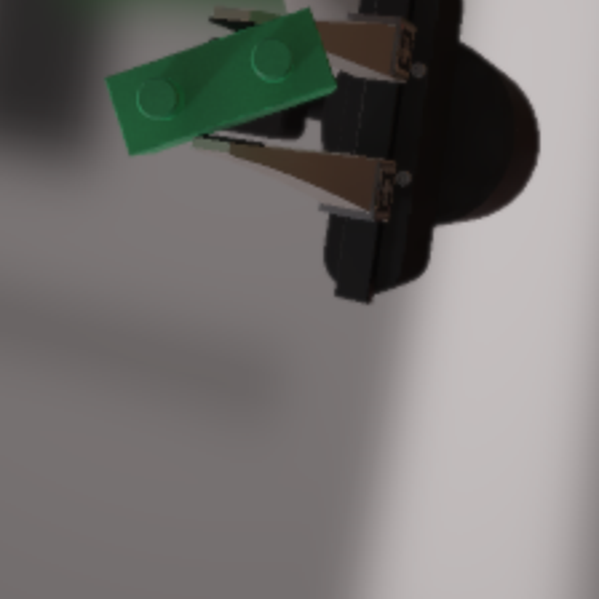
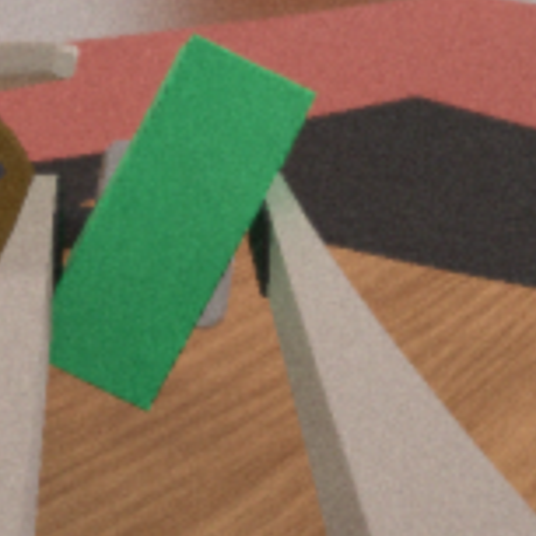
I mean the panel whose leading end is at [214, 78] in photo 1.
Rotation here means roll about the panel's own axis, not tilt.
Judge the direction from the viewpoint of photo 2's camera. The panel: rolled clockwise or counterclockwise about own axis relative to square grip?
clockwise
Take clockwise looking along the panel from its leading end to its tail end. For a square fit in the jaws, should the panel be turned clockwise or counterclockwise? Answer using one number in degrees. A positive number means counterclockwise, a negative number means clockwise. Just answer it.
-28
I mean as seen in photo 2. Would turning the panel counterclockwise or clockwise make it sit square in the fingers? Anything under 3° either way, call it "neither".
counterclockwise
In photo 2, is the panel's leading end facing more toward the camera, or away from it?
away
